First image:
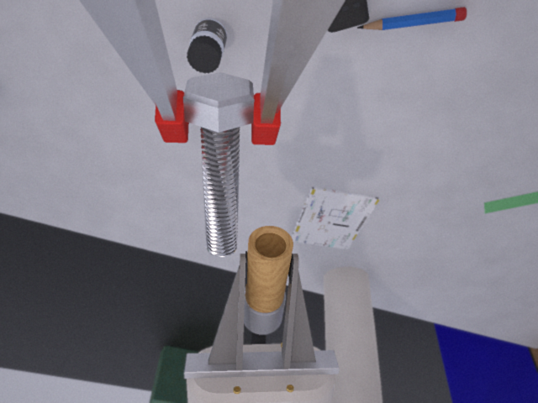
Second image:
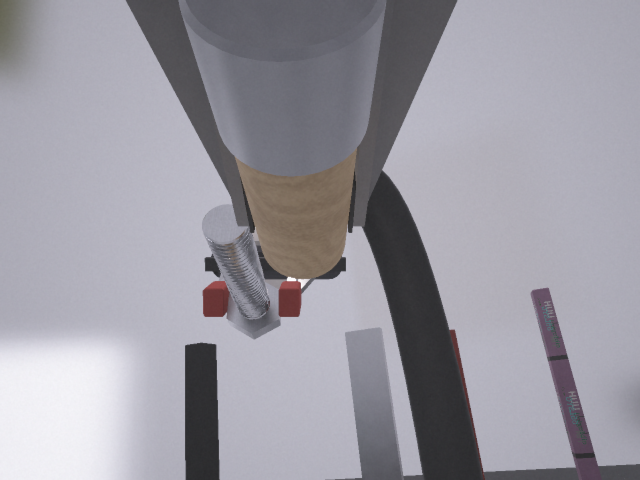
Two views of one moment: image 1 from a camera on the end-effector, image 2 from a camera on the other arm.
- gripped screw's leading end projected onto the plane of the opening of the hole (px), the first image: (222, 259)
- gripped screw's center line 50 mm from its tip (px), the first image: (220, 165)
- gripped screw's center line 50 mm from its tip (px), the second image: (246, 283)
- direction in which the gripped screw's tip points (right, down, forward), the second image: [0.00, -0.49, -0.87]
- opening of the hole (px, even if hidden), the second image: (303, 239)
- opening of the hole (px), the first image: (270, 242)
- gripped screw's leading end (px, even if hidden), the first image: (222, 246)
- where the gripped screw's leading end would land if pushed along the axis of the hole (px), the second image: (218, 206)
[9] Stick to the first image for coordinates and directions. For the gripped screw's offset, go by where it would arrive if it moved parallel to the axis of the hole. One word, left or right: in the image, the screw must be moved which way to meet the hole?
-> right
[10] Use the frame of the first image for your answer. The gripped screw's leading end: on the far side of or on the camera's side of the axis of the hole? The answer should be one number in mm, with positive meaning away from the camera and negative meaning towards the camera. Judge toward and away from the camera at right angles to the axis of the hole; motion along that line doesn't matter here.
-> -13.0
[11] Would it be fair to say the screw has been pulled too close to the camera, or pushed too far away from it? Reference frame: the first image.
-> pulled
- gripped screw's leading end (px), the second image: (224, 222)
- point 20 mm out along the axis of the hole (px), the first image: (273, 217)
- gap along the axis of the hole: 10.9 mm
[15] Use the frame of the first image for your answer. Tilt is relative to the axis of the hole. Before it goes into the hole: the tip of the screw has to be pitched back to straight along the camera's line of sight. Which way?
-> Away from the lens
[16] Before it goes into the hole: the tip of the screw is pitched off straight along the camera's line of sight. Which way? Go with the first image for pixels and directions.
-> Toward the lens
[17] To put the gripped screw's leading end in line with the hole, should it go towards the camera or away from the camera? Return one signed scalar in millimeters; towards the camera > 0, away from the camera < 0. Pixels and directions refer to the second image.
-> 18.4
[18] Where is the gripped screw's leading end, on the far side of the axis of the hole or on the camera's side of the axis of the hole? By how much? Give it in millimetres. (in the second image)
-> far side, 18.4 mm
